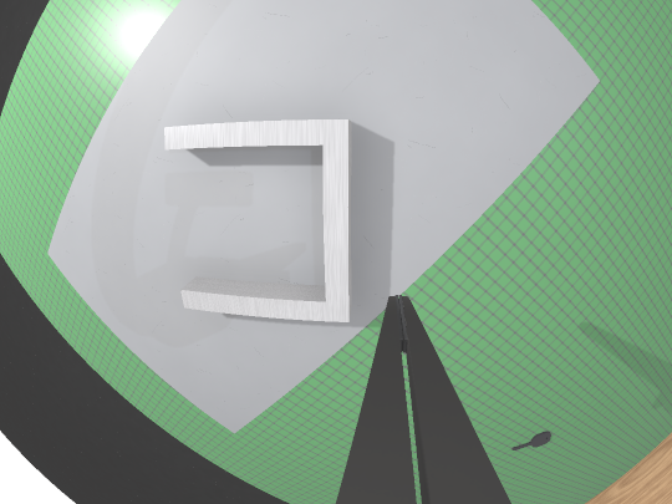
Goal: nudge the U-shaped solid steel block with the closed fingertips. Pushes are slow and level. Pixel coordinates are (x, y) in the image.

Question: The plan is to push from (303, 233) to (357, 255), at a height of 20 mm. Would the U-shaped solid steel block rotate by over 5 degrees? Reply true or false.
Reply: false
